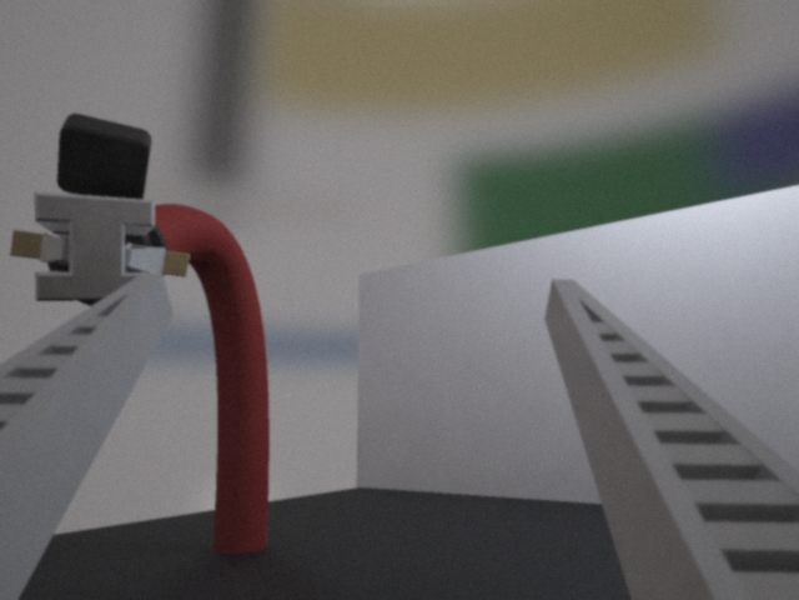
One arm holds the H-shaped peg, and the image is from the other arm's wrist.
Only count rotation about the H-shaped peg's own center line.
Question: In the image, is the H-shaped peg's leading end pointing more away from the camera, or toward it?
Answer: Toward
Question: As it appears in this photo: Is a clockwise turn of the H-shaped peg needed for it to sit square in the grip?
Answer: Yes
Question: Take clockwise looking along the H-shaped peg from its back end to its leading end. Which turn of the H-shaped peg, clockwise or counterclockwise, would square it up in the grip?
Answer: Counterclockwise
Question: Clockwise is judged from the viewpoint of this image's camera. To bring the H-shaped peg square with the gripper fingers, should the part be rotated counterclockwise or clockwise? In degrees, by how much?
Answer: Clockwise, 6.9°
